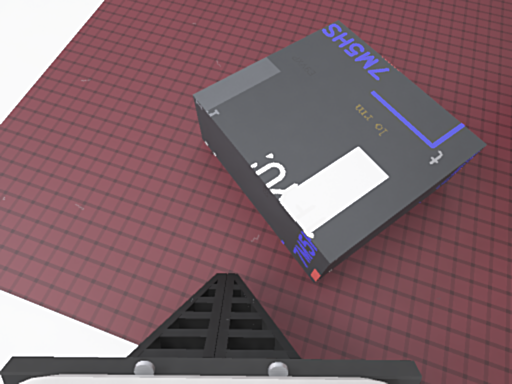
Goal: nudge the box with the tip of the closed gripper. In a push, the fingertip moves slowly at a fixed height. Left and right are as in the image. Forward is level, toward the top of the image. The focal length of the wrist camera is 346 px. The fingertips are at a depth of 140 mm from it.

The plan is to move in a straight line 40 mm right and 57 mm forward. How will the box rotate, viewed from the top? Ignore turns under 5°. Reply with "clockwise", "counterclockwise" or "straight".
straight

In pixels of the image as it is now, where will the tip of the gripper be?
(315, 163)

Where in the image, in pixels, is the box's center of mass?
(327, 141)
